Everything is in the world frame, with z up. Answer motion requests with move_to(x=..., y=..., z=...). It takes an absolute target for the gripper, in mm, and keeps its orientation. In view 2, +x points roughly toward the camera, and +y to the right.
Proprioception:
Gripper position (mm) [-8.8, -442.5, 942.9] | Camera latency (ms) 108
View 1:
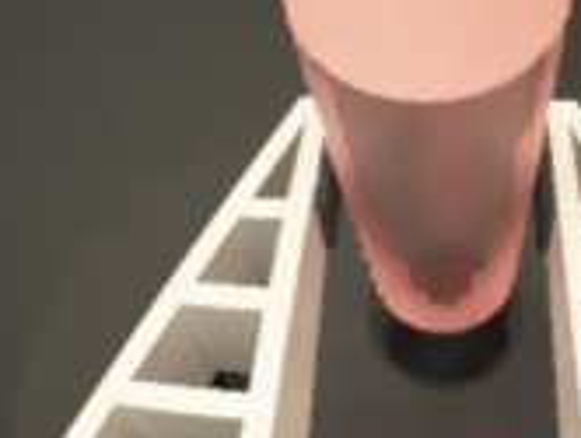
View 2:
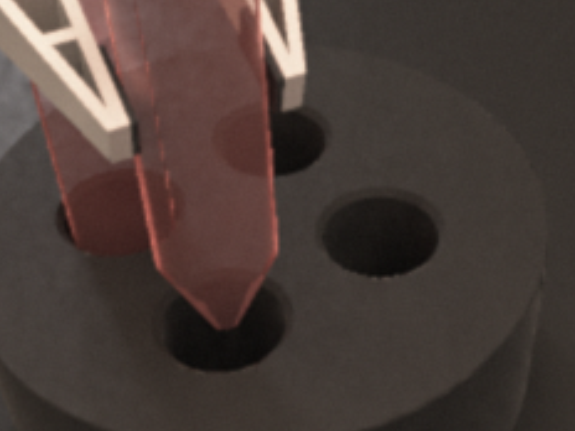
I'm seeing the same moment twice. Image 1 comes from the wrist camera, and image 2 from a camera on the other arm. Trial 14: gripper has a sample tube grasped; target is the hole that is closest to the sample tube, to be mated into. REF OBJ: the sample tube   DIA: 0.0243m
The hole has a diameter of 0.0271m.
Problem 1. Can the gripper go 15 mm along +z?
move_to(x=-8.8, y=-442.5, z=957.9)
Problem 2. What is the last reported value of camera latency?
108 ms
